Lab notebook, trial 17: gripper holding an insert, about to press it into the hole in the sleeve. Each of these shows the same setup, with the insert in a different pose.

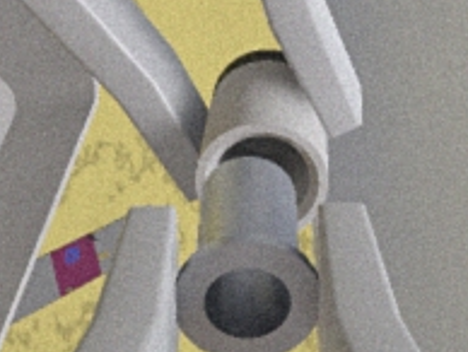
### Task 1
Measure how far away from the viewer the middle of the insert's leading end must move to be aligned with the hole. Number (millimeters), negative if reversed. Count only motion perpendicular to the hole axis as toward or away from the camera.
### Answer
4

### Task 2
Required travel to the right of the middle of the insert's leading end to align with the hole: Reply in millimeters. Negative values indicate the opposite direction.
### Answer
2

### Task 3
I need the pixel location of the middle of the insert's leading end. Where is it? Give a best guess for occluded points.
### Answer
(248, 197)

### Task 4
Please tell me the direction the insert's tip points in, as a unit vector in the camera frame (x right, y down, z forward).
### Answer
[-0.04, -0.41, 0.91]

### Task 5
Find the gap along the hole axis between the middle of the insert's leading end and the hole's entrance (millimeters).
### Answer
11

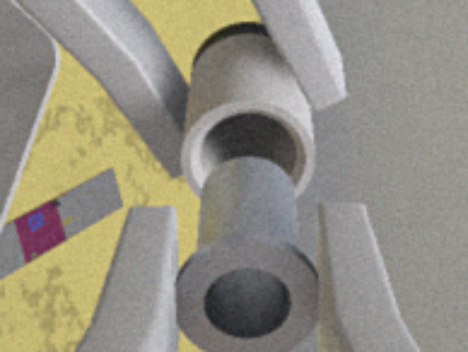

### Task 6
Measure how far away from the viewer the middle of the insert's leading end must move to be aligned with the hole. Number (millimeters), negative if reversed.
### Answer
0

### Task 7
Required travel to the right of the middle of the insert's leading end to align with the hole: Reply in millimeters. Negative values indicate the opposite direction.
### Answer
0

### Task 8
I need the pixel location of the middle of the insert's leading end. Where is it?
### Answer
(248, 197)

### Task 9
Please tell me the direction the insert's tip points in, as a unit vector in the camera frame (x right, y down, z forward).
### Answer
[-0.04, -0.41, 0.91]

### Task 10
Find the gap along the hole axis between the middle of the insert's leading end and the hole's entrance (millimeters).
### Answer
12

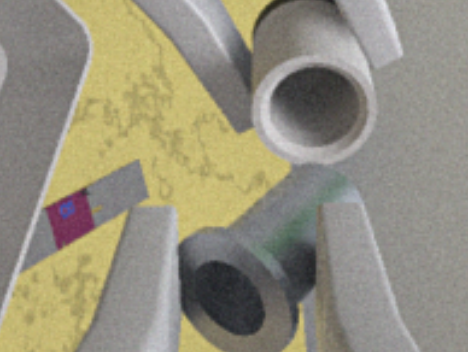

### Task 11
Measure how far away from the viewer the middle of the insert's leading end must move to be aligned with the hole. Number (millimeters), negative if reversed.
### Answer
-2

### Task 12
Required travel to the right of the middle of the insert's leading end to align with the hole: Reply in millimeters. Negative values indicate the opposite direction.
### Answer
0

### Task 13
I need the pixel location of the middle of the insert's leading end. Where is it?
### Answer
(324, 205)

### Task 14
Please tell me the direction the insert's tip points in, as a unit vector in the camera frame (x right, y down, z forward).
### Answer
[0.52, -0.36, 0.77]

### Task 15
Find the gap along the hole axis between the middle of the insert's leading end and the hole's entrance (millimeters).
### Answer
29

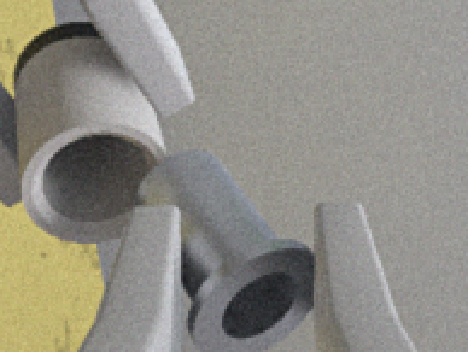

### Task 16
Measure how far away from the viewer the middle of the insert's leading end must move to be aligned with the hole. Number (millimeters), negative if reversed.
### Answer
-3

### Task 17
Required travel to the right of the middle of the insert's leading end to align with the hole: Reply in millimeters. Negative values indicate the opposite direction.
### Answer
-12

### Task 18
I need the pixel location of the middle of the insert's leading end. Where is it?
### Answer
(180, 189)

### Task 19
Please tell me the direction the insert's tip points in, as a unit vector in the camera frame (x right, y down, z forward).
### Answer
[-0.51, -0.51, 0.69]

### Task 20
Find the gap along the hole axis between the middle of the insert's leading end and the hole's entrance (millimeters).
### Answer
2

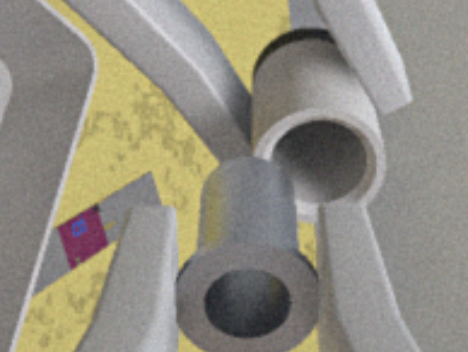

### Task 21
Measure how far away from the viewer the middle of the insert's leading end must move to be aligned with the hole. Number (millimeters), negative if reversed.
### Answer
2

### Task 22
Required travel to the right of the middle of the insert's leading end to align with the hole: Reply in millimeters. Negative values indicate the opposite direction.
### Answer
12

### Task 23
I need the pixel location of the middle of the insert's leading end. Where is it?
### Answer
(248, 197)

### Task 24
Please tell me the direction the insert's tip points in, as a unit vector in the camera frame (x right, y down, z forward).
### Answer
[-0.04, -0.42, 0.91]

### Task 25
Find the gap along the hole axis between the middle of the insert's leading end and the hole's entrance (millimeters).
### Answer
10

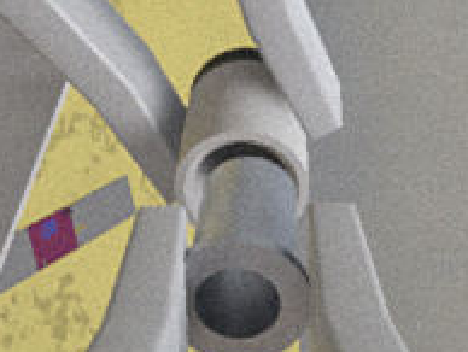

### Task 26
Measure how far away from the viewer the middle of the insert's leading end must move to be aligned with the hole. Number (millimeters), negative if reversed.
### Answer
5

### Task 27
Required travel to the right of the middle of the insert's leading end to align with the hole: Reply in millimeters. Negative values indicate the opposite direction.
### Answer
-1

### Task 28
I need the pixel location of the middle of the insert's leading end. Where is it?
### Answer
(249, 197)

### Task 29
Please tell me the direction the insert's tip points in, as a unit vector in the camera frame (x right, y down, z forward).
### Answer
[0.02, -0.41, 0.91]

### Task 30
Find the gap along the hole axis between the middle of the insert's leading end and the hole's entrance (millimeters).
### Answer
9

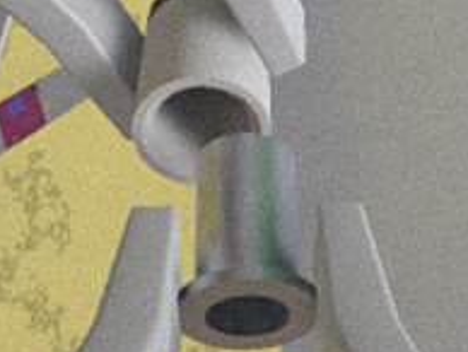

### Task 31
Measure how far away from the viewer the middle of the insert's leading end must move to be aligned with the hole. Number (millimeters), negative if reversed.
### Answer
2

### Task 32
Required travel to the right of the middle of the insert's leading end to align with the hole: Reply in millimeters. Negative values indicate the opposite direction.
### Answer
-7

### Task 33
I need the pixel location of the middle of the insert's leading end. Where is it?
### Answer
(245, 162)

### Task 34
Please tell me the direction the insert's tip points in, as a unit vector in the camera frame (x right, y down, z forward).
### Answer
[-0.05, -0.73, 0.68]

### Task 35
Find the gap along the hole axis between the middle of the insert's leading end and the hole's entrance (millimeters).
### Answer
10

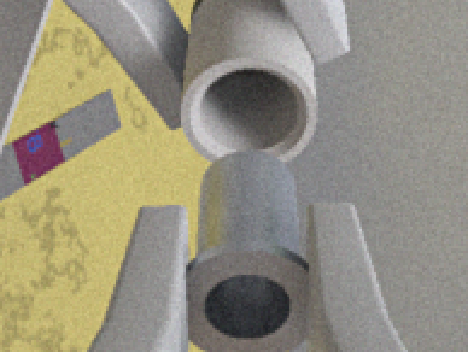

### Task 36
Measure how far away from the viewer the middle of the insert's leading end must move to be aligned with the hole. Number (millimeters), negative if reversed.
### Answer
-6

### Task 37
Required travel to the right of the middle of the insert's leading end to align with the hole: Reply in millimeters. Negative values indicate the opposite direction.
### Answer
0

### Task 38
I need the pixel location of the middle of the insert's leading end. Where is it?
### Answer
(248, 188)

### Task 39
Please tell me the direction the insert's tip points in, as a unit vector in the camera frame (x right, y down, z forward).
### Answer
[-0.04, -0.49, 0.87]

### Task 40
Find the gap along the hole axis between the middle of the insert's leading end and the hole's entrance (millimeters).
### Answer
12
